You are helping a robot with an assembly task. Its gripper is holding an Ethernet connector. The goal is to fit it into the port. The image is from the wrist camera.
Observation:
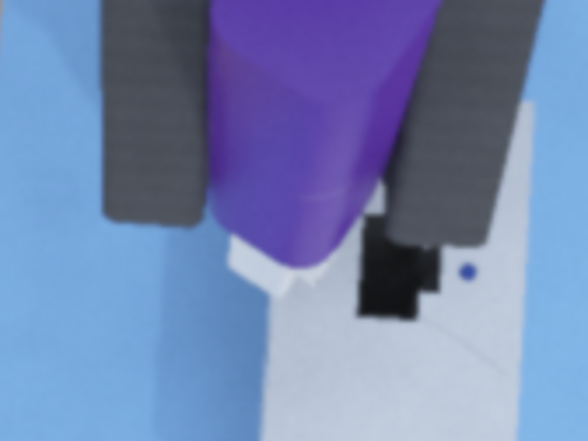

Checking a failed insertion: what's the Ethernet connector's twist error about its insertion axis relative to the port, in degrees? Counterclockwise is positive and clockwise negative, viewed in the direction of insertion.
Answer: -30°
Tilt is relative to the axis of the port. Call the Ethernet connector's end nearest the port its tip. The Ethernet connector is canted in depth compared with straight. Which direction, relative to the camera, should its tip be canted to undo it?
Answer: Away from the camera
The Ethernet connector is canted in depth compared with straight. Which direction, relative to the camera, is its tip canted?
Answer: Toward the camera
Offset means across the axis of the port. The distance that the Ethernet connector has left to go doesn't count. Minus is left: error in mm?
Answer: -12 mm
